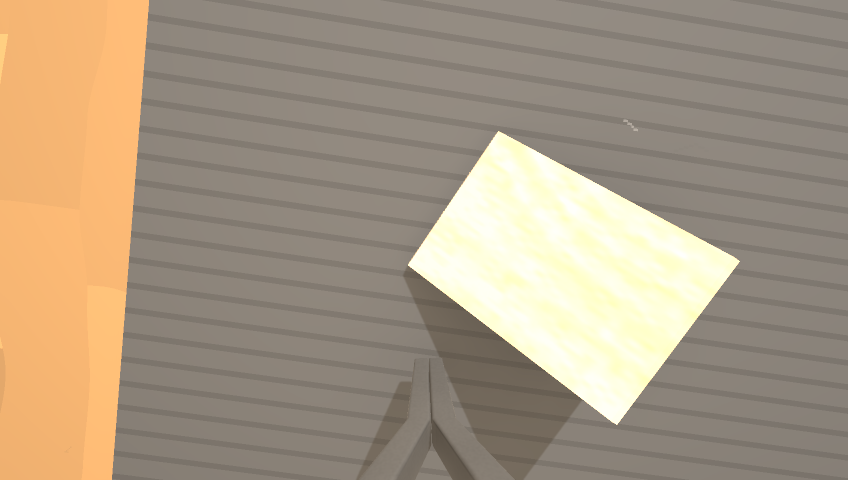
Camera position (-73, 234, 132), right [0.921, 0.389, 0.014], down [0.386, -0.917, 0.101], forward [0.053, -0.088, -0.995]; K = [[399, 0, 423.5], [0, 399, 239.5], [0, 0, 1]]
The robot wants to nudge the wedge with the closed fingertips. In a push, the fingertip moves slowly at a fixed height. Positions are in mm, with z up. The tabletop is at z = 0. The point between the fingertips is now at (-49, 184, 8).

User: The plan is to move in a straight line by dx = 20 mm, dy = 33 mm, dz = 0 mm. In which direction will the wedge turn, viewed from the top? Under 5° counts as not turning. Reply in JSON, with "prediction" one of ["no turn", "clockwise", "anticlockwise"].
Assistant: {"prediction": "no turn"}
